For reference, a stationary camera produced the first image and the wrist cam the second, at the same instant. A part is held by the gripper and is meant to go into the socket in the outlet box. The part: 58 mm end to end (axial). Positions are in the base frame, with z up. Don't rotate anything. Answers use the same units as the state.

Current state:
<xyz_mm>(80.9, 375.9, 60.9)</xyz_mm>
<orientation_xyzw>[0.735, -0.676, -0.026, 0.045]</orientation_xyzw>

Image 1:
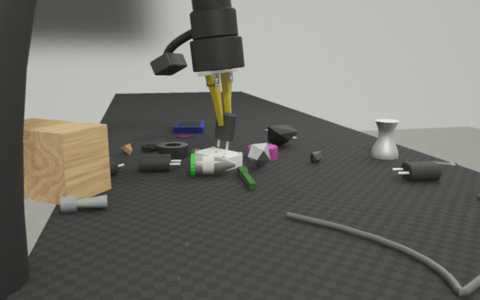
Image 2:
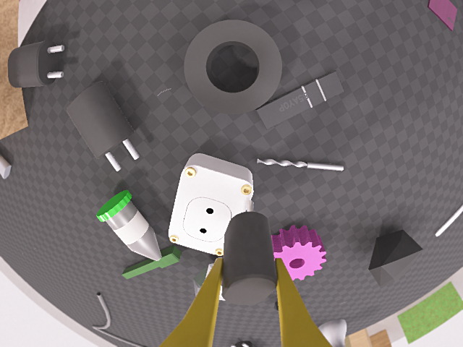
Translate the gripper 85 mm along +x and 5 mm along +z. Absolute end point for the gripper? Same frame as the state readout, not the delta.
(165.9, 375.9, 65.9)
